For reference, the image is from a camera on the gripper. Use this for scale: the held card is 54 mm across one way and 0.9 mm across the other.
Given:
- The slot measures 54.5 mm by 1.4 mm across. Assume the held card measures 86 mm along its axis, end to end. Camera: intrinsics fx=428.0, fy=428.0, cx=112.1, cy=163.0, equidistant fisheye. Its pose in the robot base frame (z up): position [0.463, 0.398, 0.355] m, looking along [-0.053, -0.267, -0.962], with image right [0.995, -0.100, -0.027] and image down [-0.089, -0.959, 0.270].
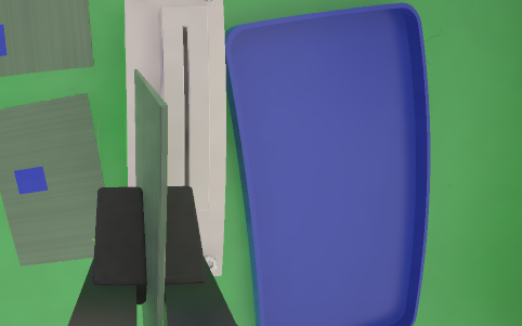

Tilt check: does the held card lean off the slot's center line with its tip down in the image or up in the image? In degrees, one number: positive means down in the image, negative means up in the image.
-7.6
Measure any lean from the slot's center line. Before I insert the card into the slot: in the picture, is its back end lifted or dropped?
Dropped
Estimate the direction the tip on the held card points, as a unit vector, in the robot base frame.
[-0.01, -0.01, -1.00]
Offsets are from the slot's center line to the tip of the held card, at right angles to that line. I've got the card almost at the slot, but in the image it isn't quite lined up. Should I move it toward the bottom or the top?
top
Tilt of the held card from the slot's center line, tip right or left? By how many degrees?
left, 0.7°
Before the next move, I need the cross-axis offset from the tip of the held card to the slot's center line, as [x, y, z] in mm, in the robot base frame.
[17.7, 12.9, -2.0]
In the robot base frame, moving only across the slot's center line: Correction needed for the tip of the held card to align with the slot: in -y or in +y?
+y
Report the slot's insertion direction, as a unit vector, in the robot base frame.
[-0.01, -0.14, -0.99]
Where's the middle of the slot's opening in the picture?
(186, 108)
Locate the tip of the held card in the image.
(136, 154)
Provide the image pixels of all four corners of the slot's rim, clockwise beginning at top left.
(182, 29), (187, 29), (188, 187), (184, 188)
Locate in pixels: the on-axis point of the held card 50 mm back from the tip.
(145, 212)
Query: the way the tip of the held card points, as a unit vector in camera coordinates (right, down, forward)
[0.02, -0.26, 0.96]
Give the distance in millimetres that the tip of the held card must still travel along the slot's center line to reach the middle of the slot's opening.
Unclear when looking along the axis: about 0 to 12 mm. A look from the side would settle it.
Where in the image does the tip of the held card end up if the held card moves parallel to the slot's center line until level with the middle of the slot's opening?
(136, 153)
